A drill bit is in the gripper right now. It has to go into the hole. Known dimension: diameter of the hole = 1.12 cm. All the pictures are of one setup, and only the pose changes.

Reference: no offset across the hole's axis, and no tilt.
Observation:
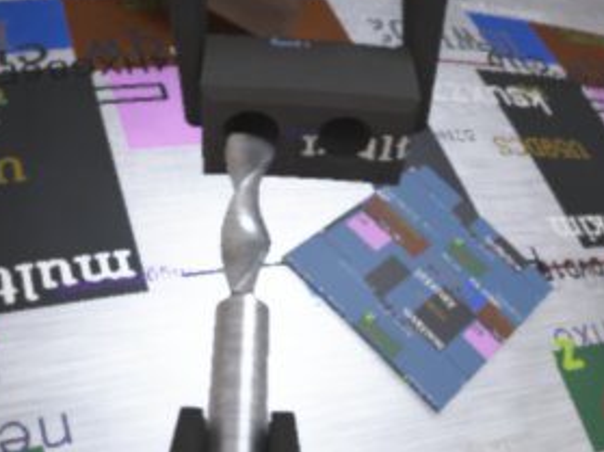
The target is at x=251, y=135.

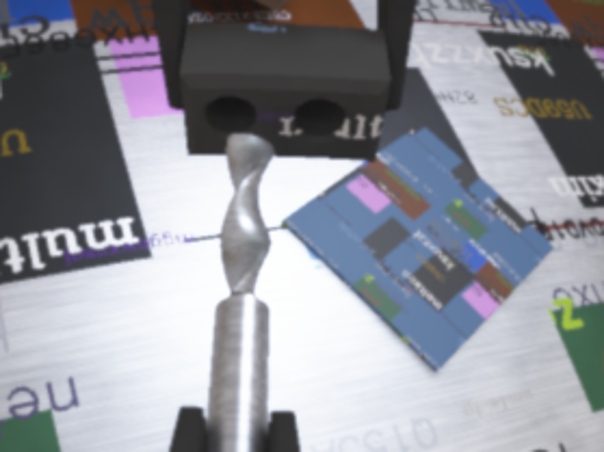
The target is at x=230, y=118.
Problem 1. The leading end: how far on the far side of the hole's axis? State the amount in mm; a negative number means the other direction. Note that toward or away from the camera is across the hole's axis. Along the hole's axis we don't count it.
-4

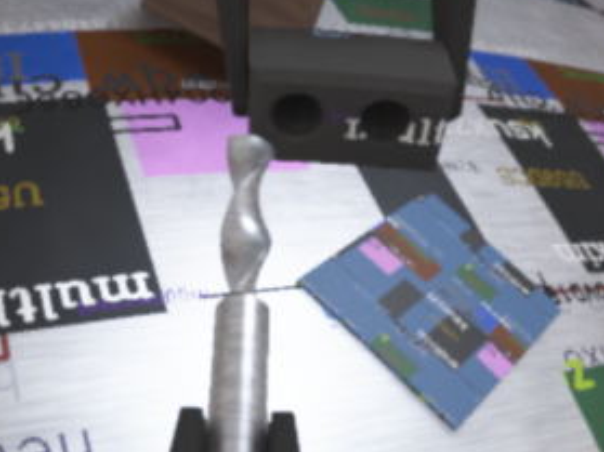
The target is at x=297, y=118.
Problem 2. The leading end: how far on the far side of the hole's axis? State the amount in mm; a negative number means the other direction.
-1

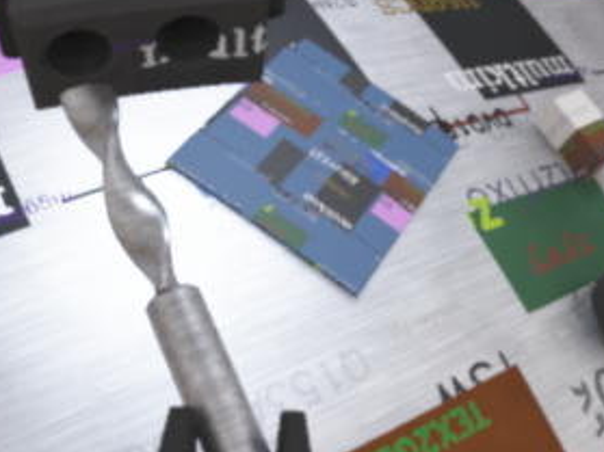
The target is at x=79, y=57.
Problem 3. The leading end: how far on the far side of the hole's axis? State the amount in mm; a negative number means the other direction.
5

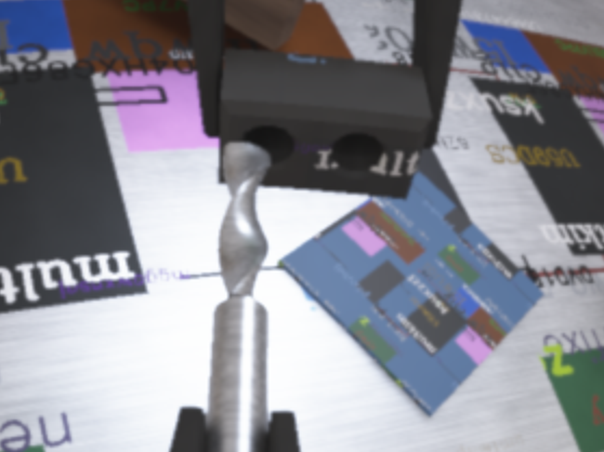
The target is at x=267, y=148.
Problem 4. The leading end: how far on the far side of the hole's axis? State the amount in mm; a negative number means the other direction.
-3
